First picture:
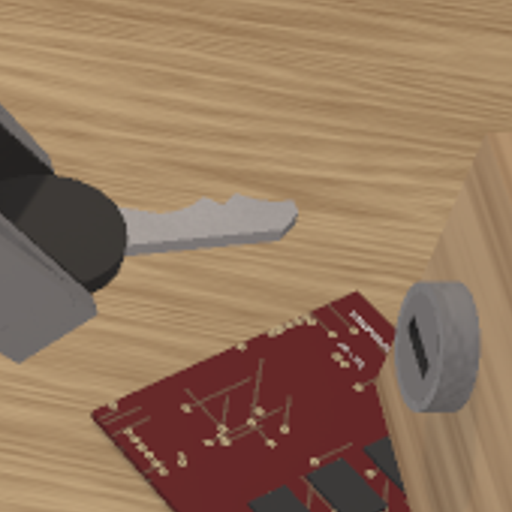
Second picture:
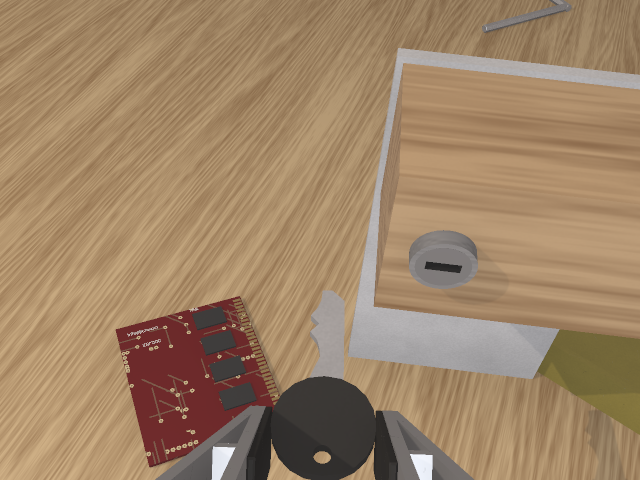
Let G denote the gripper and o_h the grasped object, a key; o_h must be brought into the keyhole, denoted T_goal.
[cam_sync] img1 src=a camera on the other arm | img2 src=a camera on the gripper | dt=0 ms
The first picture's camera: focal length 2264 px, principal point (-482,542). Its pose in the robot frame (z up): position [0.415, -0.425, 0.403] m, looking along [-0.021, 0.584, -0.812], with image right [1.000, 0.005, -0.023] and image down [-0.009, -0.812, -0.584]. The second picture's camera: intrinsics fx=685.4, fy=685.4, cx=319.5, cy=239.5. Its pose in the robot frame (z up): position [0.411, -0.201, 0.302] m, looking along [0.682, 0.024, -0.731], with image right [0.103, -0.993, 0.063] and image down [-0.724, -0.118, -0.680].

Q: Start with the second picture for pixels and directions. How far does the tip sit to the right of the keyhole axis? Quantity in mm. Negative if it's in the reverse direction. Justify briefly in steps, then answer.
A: Tip at (327,293), keyhole at (443,267)
Gap along the axis ≈ 9.8 mm
Pushed straight in, it lands at (331,263)
Its miss has a component of 111.8 px to the left
Scale that way ≈ 3.92 px/mm
Offset = 111.8 / 3.92 = 28.5 mm
Final answer: -28.5
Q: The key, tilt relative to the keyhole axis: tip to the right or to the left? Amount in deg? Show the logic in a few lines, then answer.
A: Tip at (327,293)
30 mm back along its center line: (324,403)
If it were straight, that would be at (314,399)
The difference has a component of 8.9 px to the right
At about 4.52 px/mm, that's 8.9 / 4.52 = 2.0 mm
Its tail end leans asin(2.0 / 30) = 4° that way, so its tip points to the left
Final answer: left, 4°
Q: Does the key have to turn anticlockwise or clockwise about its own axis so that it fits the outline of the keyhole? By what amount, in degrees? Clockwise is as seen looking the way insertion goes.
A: clockwise, 3°
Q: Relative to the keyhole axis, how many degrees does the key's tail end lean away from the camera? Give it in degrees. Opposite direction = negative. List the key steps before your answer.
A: If it were straight, the key would be seen about 51° from end-on
It's seen about 54° from end-on
Its tail end leans 54 - 51 = 3° further from the camera, so its tip points nearer to the camera
Final answer: 3
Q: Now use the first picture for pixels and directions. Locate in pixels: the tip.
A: (294,212)
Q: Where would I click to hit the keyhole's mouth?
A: (418,347)
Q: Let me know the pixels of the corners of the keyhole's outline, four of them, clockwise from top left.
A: (413,313), (429,366), (422,380), (407,328)
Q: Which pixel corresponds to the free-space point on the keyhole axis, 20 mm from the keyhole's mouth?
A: (266,348)
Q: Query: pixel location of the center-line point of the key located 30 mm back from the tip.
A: (82,233)
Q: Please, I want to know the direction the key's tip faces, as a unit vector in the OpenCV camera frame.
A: [1.00, -0.10, -0.02]
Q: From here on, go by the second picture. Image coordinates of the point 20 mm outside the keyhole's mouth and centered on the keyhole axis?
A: (444,331)
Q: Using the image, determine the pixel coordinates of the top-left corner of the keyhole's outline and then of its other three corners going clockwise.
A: (426,261), (462,265), (460,273), (424,268)
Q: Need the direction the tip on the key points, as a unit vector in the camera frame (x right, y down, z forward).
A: [0.03, -0.76, 0.64]
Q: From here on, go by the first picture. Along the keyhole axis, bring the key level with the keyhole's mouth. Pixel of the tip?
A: (364,211)
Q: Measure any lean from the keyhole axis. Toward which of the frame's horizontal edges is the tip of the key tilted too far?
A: Toward the top edge
